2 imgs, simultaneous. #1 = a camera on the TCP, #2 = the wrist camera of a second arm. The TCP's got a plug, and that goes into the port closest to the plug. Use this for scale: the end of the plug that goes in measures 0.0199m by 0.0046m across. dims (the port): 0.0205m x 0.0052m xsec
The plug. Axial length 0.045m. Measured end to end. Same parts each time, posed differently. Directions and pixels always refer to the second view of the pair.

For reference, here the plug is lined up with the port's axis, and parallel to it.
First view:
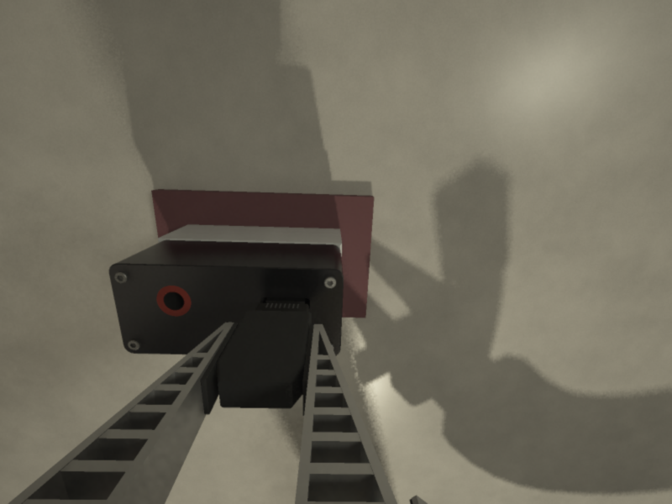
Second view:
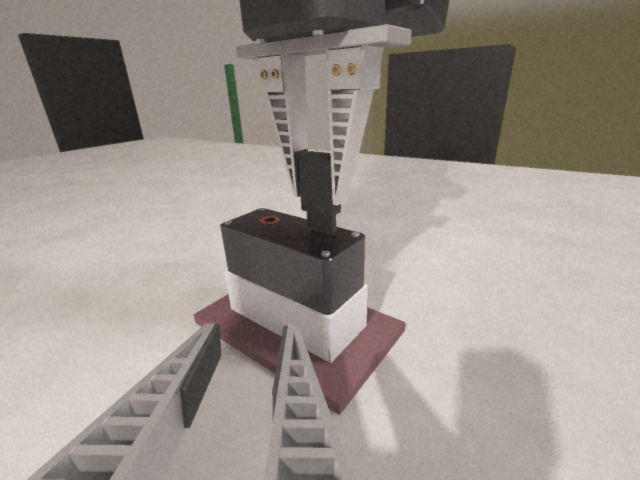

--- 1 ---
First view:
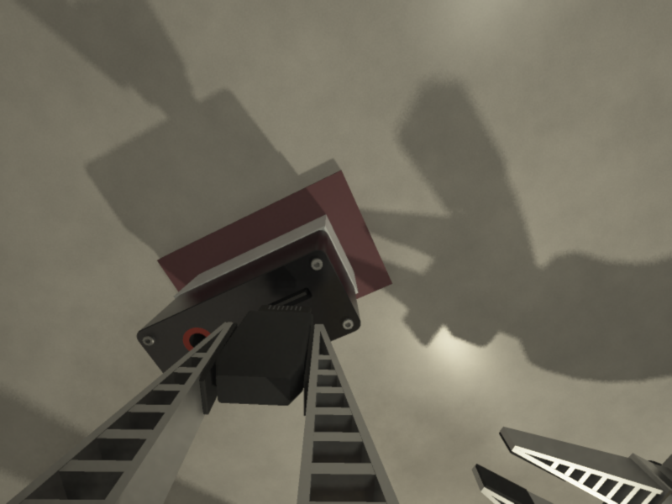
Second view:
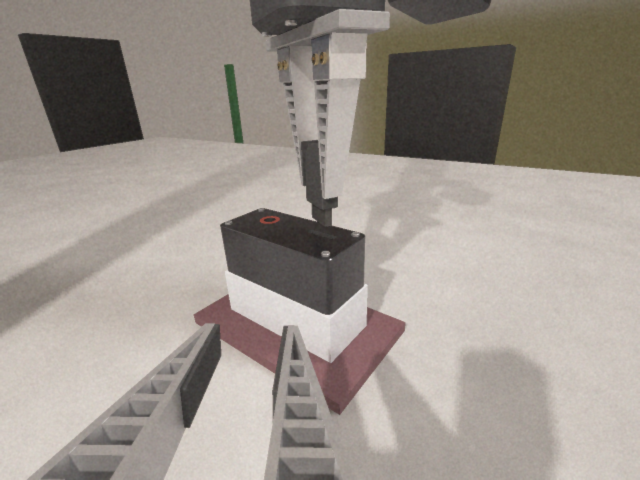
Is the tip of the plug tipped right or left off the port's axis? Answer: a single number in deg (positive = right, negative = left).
-2

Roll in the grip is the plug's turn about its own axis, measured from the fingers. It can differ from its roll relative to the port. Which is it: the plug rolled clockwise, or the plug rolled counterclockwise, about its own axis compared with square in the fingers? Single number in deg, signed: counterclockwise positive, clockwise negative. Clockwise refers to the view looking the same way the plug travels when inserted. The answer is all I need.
0

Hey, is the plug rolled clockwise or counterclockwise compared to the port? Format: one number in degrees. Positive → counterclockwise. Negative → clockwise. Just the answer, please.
-27
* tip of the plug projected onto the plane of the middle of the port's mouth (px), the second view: (321, 234)

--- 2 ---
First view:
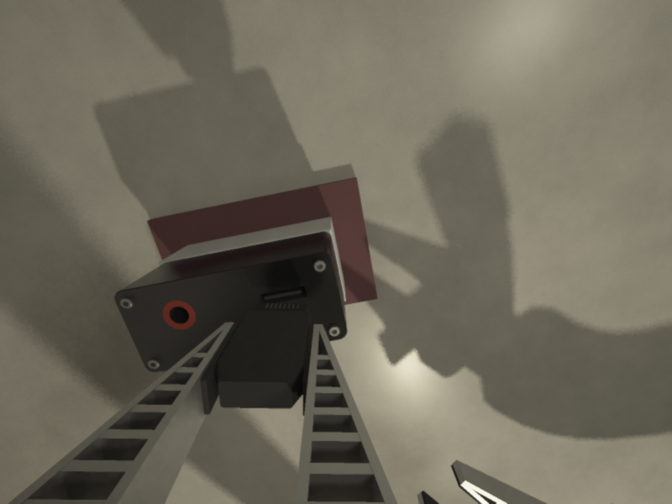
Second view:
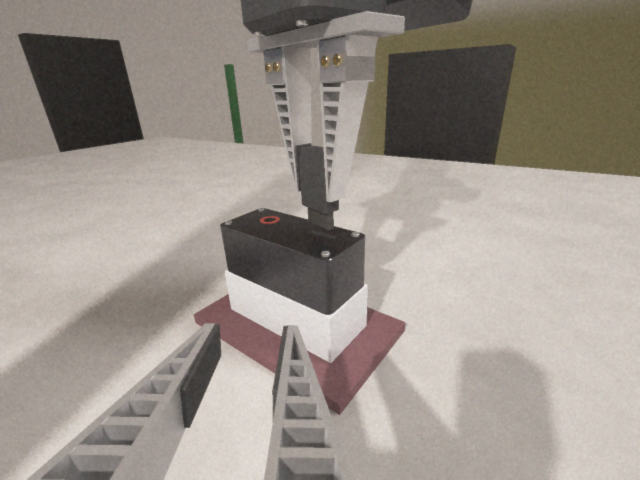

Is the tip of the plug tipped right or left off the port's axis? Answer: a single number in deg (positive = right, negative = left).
0

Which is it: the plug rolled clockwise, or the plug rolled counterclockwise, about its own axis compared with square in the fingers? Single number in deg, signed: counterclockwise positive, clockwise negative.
0

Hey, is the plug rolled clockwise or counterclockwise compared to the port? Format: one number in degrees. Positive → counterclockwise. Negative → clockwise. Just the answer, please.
-13
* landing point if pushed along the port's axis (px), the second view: (321, 236)

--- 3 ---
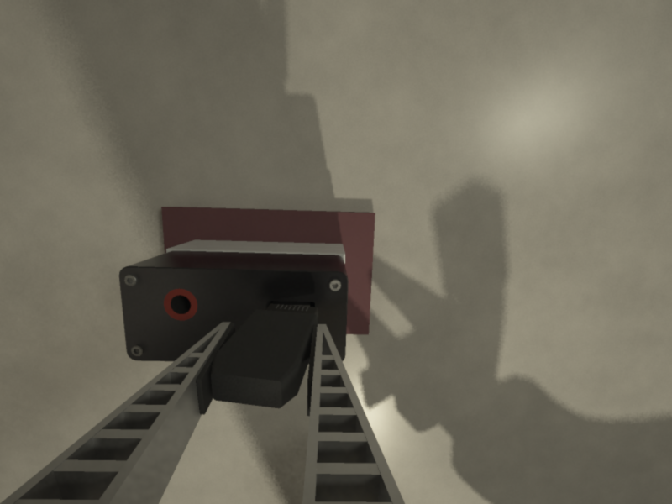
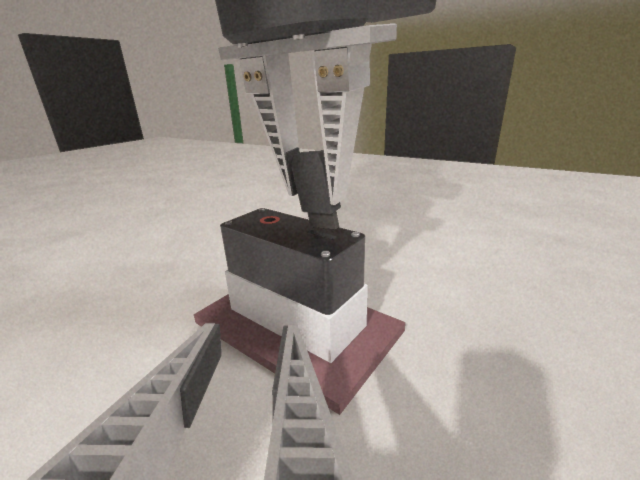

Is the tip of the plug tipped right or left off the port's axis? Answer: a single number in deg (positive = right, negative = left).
9

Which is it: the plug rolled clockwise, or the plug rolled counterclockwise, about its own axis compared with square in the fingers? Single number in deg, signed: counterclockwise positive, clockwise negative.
0

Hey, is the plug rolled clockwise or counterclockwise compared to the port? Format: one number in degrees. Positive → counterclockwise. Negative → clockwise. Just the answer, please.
0
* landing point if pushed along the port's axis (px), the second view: (324, 234)
